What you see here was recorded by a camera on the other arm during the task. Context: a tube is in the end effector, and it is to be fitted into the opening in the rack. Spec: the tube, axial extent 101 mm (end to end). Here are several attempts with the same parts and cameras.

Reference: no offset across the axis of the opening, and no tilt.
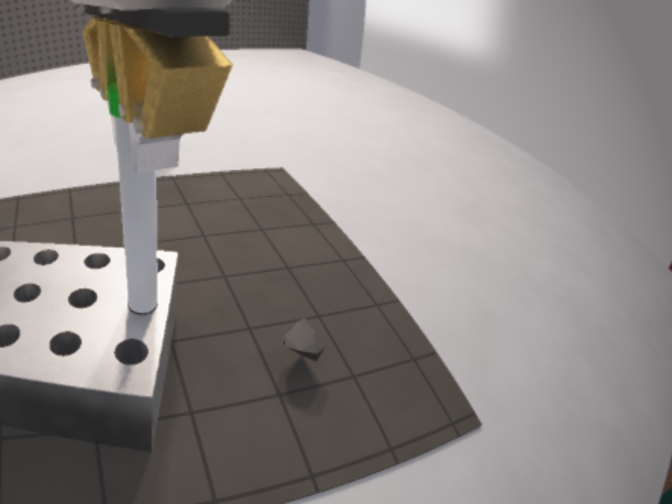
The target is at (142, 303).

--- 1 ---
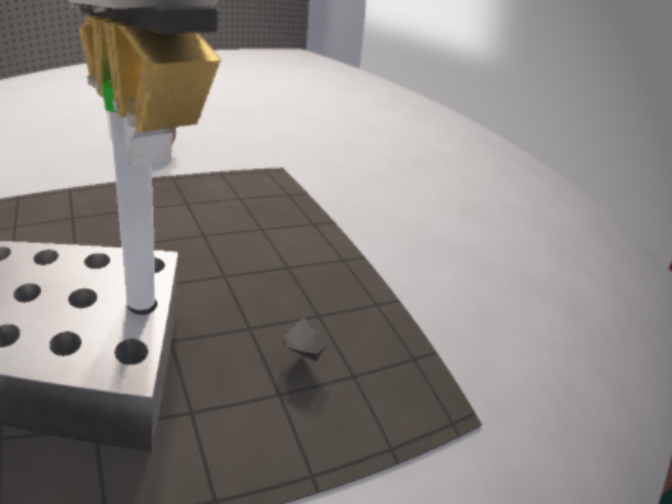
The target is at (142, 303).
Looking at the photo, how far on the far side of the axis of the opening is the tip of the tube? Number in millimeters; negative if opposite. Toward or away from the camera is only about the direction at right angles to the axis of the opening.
1.4

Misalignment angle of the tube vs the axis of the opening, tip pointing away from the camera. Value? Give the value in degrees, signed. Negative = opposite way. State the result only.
-2

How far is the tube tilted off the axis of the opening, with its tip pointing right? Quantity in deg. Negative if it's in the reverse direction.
1

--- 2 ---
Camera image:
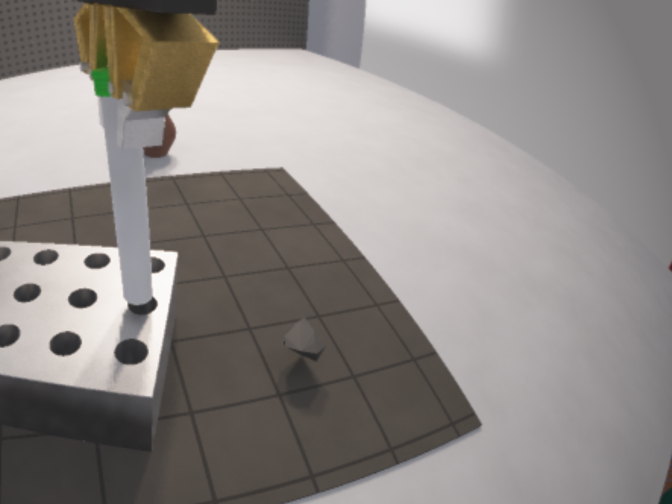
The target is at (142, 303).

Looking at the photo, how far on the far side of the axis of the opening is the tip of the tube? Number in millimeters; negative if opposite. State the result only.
-0.6

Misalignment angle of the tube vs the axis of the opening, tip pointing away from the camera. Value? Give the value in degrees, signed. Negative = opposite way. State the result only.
-7

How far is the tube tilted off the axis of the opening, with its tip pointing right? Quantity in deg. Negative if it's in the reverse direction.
2

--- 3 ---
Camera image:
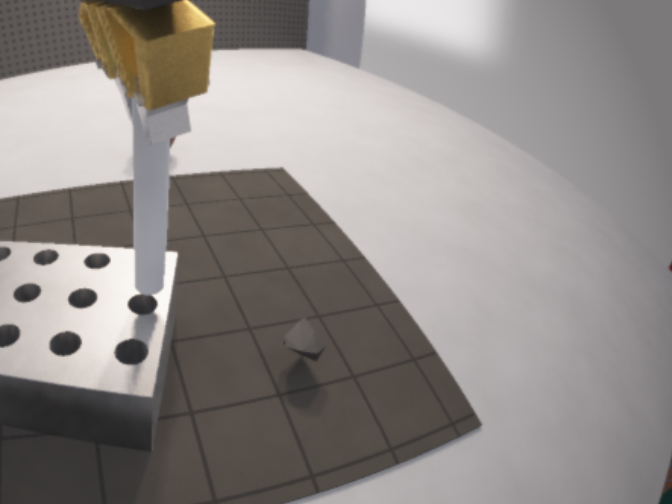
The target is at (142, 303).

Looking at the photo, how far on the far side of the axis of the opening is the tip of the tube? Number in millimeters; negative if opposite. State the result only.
1.1

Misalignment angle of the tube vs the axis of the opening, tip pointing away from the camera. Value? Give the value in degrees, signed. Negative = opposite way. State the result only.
-3

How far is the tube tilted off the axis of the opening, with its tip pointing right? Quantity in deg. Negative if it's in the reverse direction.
-2

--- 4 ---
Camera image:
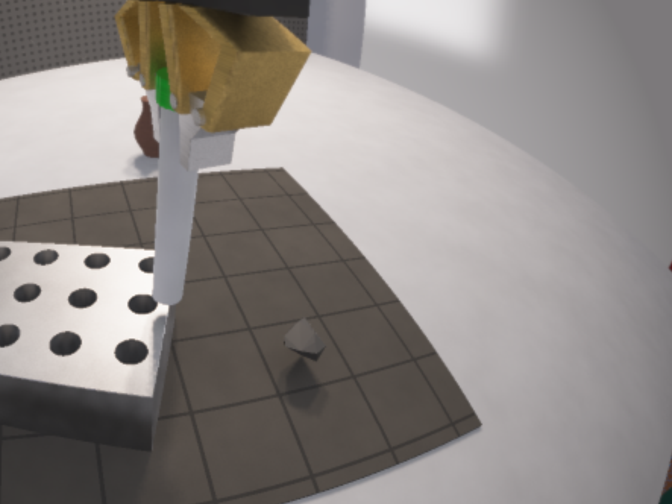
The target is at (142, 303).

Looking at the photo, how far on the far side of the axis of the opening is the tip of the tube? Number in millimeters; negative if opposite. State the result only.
-2.2

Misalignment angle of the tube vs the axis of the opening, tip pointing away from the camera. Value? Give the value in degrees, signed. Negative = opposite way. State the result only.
6

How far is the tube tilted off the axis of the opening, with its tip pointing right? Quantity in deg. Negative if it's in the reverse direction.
-3

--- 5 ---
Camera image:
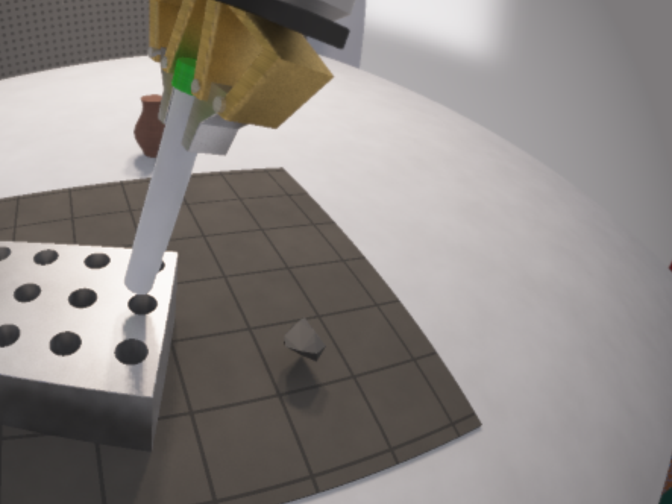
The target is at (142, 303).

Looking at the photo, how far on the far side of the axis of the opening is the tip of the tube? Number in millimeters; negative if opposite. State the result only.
1.6

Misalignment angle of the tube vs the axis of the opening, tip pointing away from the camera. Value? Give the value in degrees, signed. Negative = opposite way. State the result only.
2

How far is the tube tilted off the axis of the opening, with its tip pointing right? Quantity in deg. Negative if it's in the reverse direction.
-15
